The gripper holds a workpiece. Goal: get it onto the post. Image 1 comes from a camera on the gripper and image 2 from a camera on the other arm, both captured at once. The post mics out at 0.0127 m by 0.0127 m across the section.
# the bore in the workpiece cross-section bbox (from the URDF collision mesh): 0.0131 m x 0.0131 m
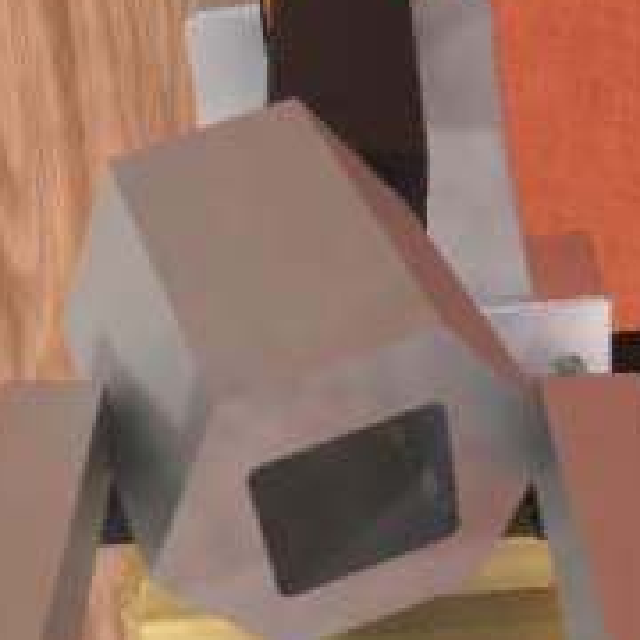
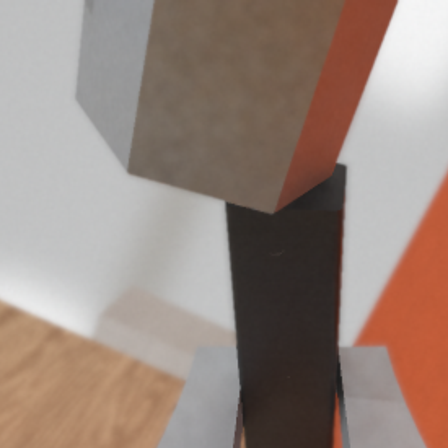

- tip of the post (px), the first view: [346, 221]
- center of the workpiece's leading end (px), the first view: [234, 260]
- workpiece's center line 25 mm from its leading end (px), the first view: [345, 477]
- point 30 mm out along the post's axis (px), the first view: [356, 491]
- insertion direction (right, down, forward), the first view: [-0.01, -0.70, 0.72]
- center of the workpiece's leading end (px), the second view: [208, 141]
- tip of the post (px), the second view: [288, 183]
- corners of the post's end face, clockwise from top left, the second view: [242, 160], [347, 163], [342, 211], [222, 206]
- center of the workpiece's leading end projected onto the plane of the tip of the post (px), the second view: [212, 182]
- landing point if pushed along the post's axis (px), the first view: [236, 226]
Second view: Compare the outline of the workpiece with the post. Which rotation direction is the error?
Counterclockwise
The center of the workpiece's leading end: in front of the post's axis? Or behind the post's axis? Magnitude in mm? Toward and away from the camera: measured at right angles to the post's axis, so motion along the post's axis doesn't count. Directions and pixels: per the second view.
behind, 1 mm
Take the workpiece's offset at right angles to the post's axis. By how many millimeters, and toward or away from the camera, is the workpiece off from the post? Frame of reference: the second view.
1 mm away from the camera.
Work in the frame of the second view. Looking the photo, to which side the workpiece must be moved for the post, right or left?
Right
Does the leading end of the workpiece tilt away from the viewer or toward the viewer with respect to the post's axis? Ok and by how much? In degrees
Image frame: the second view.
away, 4.0°
